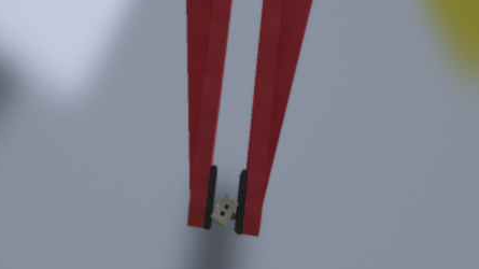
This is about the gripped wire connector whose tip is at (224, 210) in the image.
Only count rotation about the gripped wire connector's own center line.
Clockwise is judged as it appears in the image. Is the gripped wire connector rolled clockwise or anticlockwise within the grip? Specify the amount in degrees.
clockwise, 26°

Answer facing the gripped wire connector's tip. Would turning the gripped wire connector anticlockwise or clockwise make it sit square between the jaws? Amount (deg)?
anticlockwise, 26°
